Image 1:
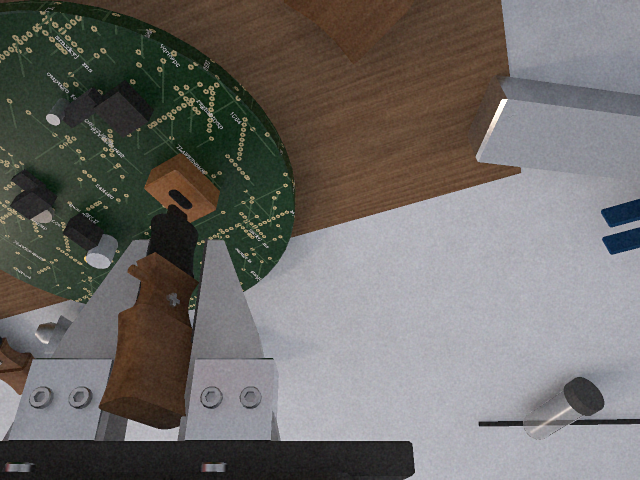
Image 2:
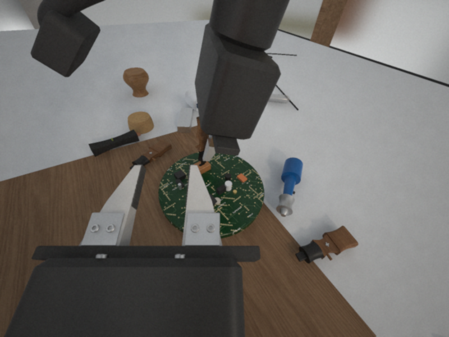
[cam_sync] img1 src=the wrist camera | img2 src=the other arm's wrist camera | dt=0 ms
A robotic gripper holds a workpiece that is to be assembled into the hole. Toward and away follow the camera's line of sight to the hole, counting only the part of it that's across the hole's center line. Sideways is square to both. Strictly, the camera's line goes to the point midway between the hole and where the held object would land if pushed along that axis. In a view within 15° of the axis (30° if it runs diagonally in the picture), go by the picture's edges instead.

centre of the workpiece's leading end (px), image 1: (178, 211)
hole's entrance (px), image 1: (180, 199)
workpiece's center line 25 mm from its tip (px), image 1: (166, 288)
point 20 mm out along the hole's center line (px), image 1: (163, 254)
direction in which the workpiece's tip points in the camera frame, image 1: [-0.08, -0.77, 0.63]
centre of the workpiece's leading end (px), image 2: (203, 163)
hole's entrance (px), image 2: (201, 164)
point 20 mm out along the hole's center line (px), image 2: (201, 150)
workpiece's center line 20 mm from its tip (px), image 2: (204, 148)
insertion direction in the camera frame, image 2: [-0.05, 0.70, 0.72]
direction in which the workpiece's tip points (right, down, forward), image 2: [-0.12, 0.75, 0.65]
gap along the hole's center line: 2.6 mm
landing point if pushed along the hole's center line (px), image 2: (203, 164)
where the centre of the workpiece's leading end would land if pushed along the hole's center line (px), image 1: (179, 204)
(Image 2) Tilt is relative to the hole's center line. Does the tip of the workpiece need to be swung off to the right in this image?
Yes.
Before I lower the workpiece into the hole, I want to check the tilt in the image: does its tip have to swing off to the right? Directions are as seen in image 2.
Yes
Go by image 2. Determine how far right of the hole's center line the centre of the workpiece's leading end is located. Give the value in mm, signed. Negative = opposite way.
2.0
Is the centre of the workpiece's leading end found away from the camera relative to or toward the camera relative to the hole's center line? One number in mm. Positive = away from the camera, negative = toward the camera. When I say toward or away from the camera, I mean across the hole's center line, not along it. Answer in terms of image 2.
-0.5
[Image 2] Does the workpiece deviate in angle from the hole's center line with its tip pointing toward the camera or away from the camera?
toward
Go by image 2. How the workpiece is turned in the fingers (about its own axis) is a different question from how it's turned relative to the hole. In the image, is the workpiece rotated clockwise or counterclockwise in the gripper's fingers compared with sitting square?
counterclockwise
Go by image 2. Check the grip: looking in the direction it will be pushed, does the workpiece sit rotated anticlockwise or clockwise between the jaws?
It sits rotated anticlockwise between the jaws.
